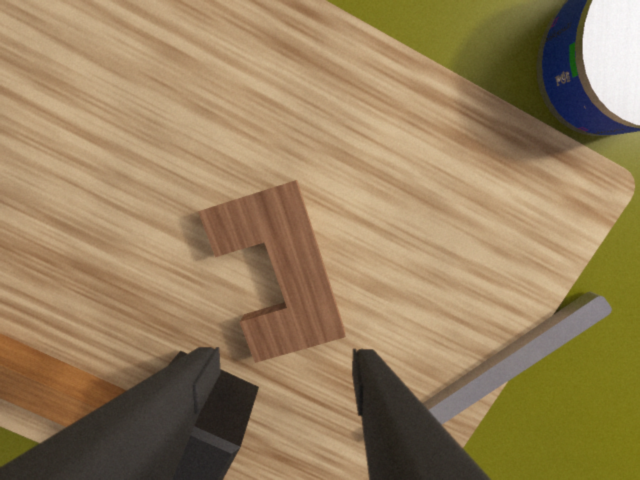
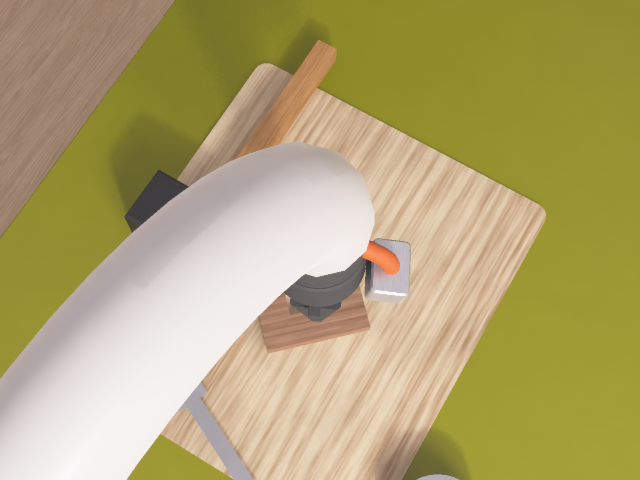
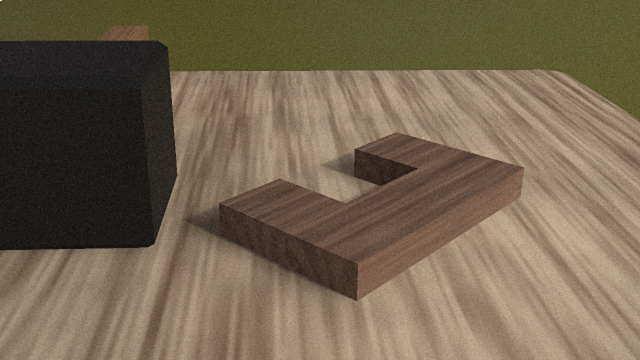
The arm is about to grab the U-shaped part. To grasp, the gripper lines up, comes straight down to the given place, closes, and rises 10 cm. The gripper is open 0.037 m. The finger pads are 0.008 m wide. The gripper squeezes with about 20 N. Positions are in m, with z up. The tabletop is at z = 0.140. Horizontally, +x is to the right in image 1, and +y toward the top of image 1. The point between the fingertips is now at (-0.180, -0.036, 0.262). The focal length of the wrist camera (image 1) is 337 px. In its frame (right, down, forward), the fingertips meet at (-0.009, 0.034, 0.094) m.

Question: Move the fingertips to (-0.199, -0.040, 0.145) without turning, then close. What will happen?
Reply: A finger hits the U-shaped part on the way in.
